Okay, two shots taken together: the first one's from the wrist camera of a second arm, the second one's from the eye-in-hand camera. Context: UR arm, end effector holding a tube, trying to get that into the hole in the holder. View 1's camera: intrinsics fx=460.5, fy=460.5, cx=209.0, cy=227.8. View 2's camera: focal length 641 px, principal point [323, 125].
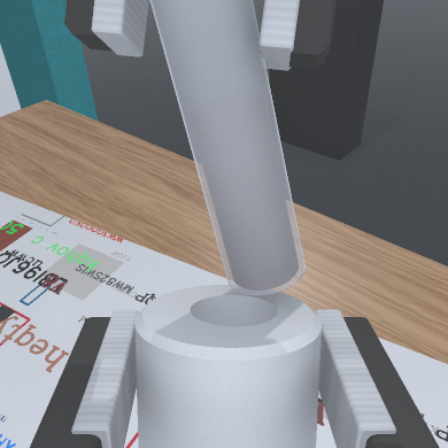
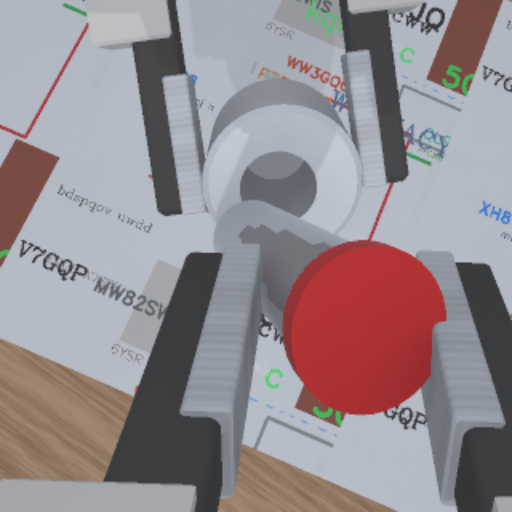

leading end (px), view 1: [266, 275]
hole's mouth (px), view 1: [233, 309]
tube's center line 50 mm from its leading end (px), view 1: [227, 110]
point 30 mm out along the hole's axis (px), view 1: [234, 200]
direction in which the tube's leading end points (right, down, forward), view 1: [0.25, 0.89, 0.39]
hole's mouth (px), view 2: [278, 188]
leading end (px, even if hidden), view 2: [250, 237]
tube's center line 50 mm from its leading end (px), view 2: [297, 273]
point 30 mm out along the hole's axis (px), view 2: [283, 227]
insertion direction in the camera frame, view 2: [-0.11, -0.25, 0.96]
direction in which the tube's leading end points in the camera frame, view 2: [-0.32, 0.00, 0.95]
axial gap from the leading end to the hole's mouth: 5.8 mm
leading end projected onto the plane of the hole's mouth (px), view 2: [250, 230]
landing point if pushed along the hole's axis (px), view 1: [266, 294]
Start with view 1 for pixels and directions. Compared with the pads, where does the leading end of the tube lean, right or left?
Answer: right
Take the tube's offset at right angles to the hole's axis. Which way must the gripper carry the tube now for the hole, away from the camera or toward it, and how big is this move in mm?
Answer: Toward the camera, 13.3 mm.
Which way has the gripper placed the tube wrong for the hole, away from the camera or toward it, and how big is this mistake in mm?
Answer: Away from the camera, 13.3 mm.
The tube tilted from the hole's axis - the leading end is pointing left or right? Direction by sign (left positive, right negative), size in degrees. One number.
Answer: -13
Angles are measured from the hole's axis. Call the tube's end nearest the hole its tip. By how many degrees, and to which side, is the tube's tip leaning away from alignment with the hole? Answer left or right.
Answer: 13 degrees, right
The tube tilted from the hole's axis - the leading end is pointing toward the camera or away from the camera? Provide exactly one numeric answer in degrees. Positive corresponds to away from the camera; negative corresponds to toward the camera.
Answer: 14
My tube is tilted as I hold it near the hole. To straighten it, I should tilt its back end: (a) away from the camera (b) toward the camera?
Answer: a
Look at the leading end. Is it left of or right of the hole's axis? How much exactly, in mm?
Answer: right, 9.2 mm
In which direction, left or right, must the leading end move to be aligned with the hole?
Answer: left
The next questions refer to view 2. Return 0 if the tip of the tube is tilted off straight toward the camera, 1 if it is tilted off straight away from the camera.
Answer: 1
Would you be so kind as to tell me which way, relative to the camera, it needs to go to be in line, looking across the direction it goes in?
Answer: Toward the camera
